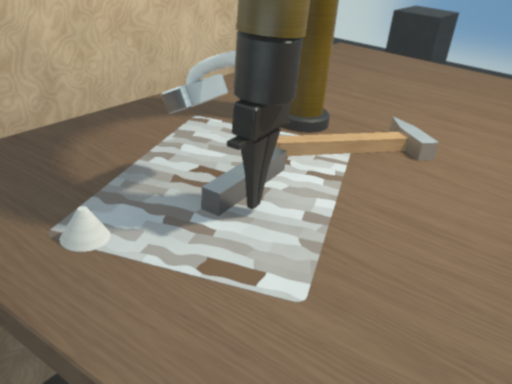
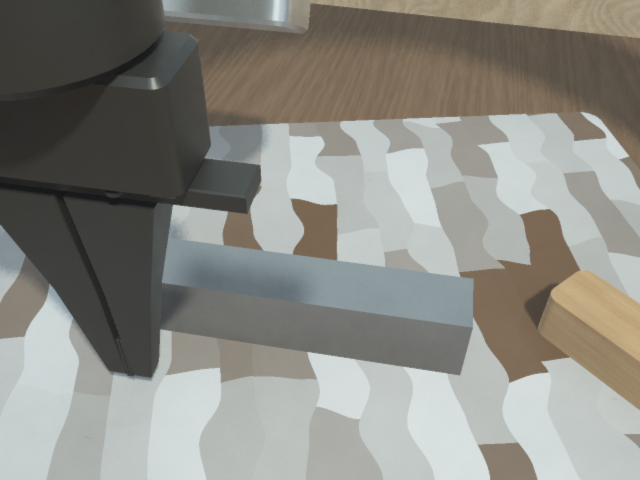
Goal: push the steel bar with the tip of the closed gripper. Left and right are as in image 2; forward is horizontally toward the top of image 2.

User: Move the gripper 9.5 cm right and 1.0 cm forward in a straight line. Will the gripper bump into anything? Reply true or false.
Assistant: true
